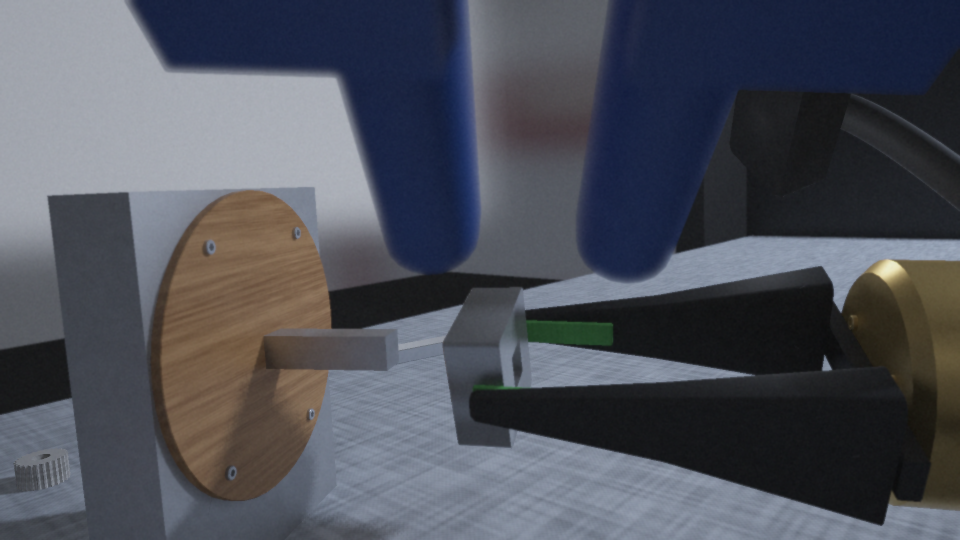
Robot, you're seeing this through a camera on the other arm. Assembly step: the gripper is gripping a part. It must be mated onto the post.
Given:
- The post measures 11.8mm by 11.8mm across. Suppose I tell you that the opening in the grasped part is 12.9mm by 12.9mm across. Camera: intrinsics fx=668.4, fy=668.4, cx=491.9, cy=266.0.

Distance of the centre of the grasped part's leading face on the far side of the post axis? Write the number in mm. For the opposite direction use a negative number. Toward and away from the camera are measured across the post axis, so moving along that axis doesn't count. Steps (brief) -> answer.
Leading end at [465, 363], post at [392, 349]
Gap along the axis ≈ 26.2 mm
Pushed straight on, it lands at [391, 362]
Its miss has a component of 0.5 px to the near side
Scale that way ≈ 1.03 px/mm
Offset = 0.5 / 1.03 = 0.5 mm
Answer: -0.5

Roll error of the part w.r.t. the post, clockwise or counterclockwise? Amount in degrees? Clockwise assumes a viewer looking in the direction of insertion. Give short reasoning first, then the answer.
Across its leading end, its midline runs from [458, 311] to [472, 411]
Matched to the post, that would run from [463, 306] to [468, 419]
So it's rolled about 17° counterclockwise
Answer: counterclockwise, 17°

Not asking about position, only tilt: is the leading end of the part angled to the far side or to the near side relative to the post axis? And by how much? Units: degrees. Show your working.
Leading end at [465, 363]
10 mm back along its center line: [495, 364]
If it were straight, that would be at [495, 363]
The difference has a component of 0.2 px to the near side
At about 0.61 px/mm, that's 0.2 / 0.61 = 0.3 mm
Its rear end leans asin(0.3 / 10) = 2° that way, so its leading end points to the far side
Answer: far side, 2°

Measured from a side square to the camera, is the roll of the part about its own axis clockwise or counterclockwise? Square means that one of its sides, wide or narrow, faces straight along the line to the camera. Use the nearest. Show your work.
Across its leading end, its midline runs from [458, 311] to [472, 411]
Square to the camera, that would run from [467, 305] to [464, 422]
So it's rolled about 32° counterclockwise
Answer: counterclockwise

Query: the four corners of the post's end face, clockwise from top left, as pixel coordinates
[385, 336], [397, 328], [399, 361], [387, 370]

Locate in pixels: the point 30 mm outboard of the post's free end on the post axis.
[477, 350]

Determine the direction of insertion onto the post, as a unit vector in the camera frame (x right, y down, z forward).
[-0.98, 0.02, 0.21]

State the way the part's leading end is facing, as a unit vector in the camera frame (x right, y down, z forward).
[-0.97, 0.01, 0.24]

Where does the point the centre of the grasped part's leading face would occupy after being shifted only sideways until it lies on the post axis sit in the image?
[466, 350]

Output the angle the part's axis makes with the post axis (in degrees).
2°
